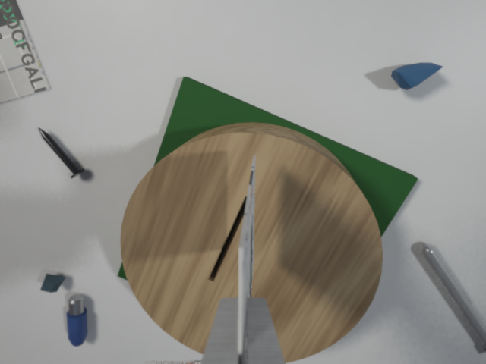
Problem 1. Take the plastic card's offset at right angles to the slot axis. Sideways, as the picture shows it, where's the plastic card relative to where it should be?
Too far right

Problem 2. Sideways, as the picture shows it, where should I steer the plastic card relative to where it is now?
Further left

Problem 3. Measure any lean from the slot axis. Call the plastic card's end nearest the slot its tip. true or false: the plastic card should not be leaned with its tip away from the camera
true

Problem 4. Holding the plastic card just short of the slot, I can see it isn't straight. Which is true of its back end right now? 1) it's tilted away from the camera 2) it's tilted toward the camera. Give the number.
2

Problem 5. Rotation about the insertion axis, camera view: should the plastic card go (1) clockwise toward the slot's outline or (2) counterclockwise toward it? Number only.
1

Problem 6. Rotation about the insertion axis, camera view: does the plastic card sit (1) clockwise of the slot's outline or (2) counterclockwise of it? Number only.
2

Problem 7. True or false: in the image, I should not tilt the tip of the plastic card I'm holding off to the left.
True

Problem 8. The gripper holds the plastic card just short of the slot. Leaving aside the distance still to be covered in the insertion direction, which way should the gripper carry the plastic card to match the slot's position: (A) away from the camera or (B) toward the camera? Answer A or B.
A

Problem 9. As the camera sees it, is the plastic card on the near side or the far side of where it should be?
the near side

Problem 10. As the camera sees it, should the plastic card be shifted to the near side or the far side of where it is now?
the far side
